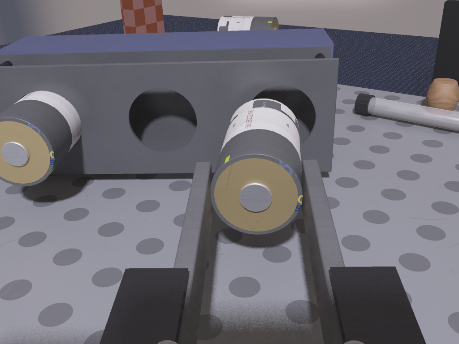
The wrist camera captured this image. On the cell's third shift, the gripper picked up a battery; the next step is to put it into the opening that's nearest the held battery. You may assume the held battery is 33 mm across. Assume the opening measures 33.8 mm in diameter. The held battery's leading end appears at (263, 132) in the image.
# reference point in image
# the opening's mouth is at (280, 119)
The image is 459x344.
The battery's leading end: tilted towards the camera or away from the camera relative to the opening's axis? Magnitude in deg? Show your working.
If it were straight, the battery would be seen about 22° from end-on
It's seen about 22° from end-on
Its rear end leans 22 - 22 = 0°
Answer: 0 degrees
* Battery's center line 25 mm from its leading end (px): (260, 154)
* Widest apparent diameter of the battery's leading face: 71 px
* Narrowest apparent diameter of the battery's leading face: 65 px
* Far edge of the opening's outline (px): (283, 150)
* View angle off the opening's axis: 21 degrees
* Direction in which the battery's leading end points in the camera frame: [0.11, -0.45, 0.89]
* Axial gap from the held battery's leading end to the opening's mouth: 11.7 mm
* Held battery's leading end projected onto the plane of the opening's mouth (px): (263, 123)
